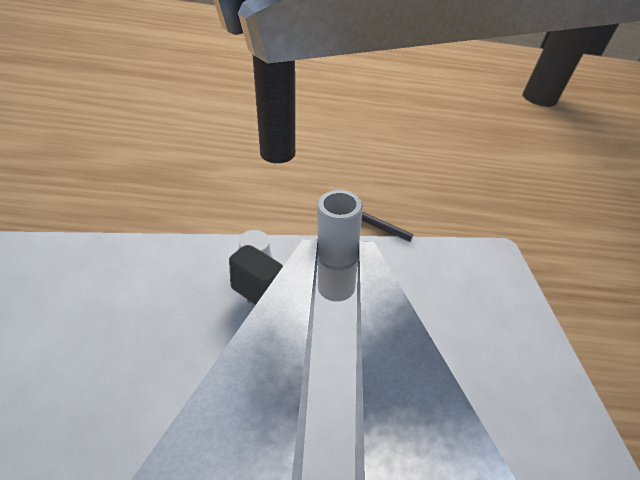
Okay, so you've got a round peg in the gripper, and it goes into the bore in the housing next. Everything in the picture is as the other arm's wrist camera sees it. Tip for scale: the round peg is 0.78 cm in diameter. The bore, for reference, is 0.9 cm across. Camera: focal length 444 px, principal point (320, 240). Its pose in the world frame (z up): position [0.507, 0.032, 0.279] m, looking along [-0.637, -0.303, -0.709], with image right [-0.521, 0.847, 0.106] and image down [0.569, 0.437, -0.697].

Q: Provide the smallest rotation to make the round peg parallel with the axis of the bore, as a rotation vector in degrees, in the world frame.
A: [2, 0, 0]
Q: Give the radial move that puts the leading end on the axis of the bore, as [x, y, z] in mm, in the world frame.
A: [-15.4, 7.6, 1.6]
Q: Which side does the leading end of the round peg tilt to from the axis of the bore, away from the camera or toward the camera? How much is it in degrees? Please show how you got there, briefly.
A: If it were straight, the round peg would be seen about 56° from end-on
It's seen about 54° from end-on
Its back end leans 56 - 54 = 2° toward the camera, so its leading end points away from the camera
Answer: 2° away
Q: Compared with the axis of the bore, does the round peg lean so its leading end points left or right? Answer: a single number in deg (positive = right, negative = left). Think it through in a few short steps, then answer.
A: Leading end at (277, 152)
10 mm back along its center line: (276, 111)
If it were straight, that would be at (274, 111)
The difference has a component of 1.7 px right
At about 4.94 px/mm, that's 1.7 / 4.94 = 0.3 mm
Its back end leans asin(0.3 / 10) = 2° that way, so its leading end points left
Answer: -2
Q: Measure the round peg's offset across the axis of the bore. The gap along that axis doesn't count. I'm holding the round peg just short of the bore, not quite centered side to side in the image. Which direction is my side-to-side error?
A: Leftward.
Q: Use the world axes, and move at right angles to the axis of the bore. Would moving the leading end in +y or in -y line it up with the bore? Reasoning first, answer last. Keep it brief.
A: Move right ≈ 14.8 mm, along [-0.54, 0.84, 0.11]
Move away from the camera ≈ 8.9 mm, along [-0.84, -0.54, 0.00]
y: 14.8 × 0.84 + 8.9 × -0.54 = 7.6 mm
Answer: +y
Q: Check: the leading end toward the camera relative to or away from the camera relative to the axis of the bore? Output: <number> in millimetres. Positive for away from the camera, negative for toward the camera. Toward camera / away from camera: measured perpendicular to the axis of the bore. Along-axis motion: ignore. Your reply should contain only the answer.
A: -8.9
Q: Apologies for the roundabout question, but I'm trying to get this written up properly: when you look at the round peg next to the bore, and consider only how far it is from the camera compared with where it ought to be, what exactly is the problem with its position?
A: It's too close to the camera
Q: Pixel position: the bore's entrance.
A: (339, 203)
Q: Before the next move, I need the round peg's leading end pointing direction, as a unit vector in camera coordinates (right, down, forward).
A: [-0.03, 0.68, 0.73]
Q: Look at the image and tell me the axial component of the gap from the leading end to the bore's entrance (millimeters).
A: 22.7
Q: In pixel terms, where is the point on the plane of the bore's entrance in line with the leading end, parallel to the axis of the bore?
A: (283, 227)
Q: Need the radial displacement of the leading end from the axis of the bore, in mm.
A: 17.3
